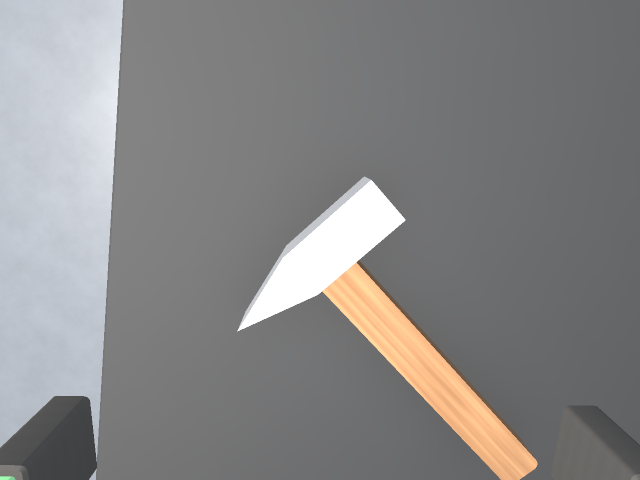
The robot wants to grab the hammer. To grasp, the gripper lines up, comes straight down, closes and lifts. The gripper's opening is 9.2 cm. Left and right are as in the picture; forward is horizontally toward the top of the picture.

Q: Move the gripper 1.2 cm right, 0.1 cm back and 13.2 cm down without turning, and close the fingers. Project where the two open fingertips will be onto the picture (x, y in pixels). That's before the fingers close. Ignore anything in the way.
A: (254, 258) and (427, 263)

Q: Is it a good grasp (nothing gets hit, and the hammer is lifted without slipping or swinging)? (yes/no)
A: yes

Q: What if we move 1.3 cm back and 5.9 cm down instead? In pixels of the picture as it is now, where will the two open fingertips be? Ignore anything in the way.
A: (190, 347) and (450, 352)

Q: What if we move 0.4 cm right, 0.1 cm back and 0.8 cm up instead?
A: (91, 472) and (601, 479)

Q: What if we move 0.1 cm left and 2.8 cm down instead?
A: (147, 357) and (487, 365)

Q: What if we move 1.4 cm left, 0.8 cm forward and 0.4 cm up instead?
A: (0, 409) and (501, 418)
